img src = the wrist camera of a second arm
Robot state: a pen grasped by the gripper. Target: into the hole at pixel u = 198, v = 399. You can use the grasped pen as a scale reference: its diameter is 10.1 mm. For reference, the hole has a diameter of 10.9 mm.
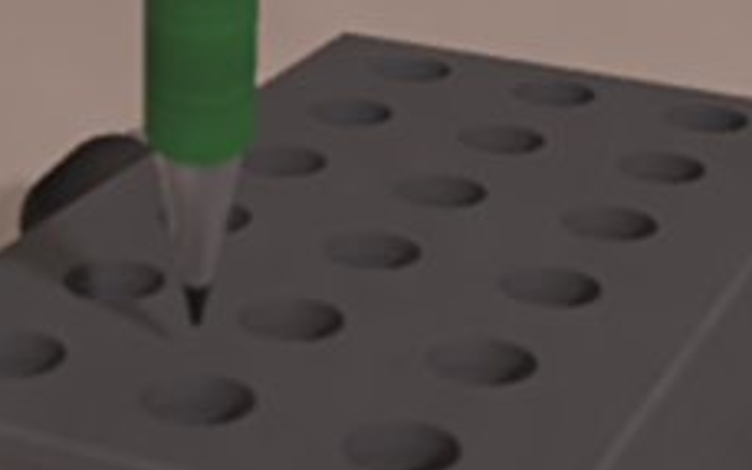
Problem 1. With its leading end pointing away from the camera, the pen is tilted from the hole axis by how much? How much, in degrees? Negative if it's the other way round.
20
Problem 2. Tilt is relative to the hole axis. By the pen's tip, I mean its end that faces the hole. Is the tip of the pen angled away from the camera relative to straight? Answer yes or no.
yes
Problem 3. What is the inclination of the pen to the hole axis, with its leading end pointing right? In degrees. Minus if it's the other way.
0
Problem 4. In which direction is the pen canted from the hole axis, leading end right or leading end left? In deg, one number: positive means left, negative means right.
0
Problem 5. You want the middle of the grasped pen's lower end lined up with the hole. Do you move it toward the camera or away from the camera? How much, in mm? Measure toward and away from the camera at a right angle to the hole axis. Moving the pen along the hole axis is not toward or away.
8 mm toward
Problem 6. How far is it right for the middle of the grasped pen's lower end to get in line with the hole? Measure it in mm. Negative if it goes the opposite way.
0
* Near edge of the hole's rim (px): (197, 426)
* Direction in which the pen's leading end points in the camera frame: [-0.03, 0.84, 0.54]
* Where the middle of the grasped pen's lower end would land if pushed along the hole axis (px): (195, 360)
